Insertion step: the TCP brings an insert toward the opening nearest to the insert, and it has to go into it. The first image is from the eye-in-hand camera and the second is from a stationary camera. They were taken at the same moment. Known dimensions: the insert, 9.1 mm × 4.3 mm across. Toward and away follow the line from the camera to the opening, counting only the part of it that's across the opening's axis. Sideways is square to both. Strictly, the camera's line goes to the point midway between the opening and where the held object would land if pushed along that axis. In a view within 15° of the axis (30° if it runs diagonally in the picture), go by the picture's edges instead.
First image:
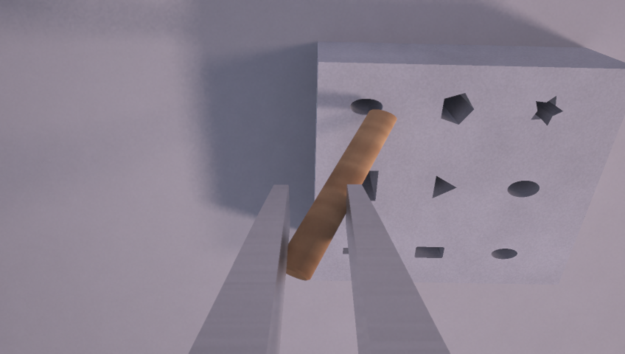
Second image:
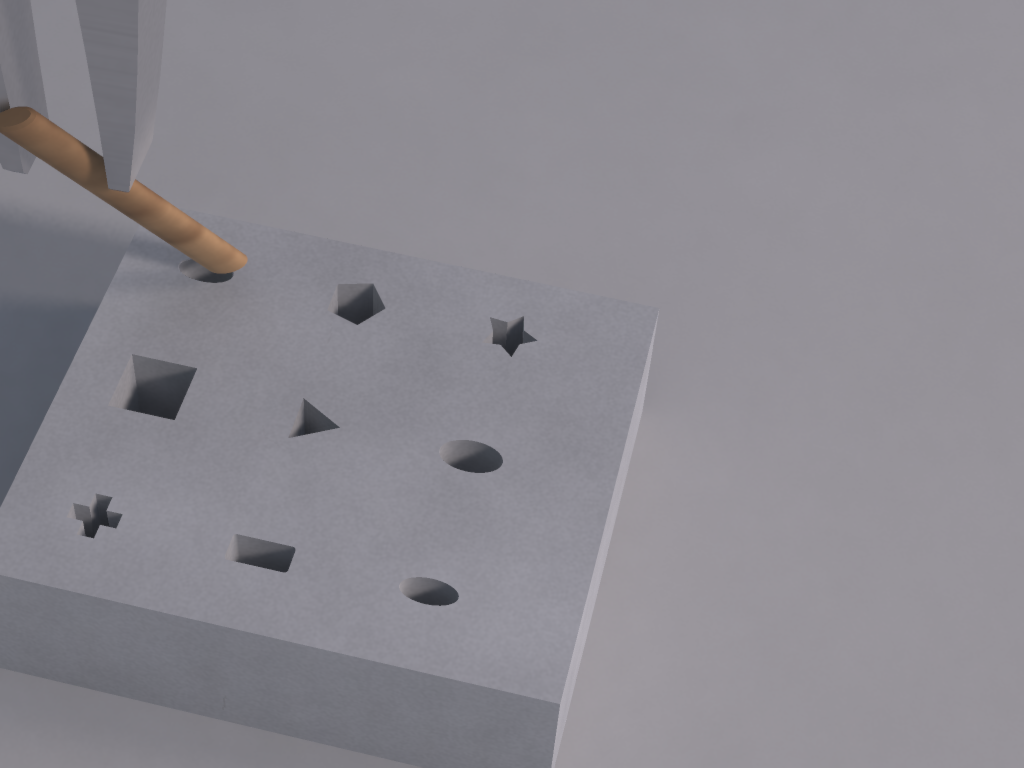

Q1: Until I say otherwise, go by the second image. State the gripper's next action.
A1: Tilt the insert's back end 33° right and 12° away from the camera, pivoting on its tip. Shift the insert 4.2 mm left and 2.6 mm away from the camera. Then guide it straight in.
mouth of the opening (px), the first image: [366, 107]
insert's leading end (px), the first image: [383, 114]
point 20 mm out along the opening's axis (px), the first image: [373, 131]
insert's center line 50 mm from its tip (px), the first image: [308, 244]
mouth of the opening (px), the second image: [205, 270]
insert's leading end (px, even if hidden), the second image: [228, 263]
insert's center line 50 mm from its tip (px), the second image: [47, 141]
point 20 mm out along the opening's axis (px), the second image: [198, 192]
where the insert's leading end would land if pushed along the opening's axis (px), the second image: [230, 279]
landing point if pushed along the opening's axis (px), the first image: [381, 109]

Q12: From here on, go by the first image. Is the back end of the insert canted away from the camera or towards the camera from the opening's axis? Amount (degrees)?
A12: away, 11°

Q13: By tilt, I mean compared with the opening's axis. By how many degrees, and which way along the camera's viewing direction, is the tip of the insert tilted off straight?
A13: 11° toward the camera
